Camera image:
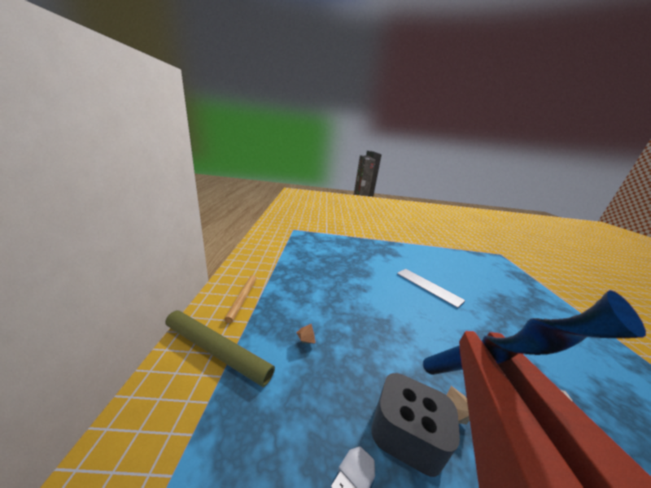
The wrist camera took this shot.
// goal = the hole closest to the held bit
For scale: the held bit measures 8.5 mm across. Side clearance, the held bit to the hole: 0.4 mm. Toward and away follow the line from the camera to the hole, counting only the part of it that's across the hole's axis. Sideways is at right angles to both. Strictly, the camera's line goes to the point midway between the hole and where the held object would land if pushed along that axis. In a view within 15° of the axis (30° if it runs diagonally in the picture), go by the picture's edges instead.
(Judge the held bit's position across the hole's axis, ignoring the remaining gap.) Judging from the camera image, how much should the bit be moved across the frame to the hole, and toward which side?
1 mm toward the left
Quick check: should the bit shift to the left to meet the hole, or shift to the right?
It should shift to the left.
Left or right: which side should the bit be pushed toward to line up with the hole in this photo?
left
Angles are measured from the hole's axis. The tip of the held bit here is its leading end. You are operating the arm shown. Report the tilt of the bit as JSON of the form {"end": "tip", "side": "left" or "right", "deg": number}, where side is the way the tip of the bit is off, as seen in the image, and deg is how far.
{"end": "tip", "side": "left", "deg": 14}
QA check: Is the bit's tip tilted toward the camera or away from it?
The tip is tilted 30° away from the camera.
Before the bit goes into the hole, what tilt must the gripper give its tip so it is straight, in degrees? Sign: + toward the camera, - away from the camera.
+30°
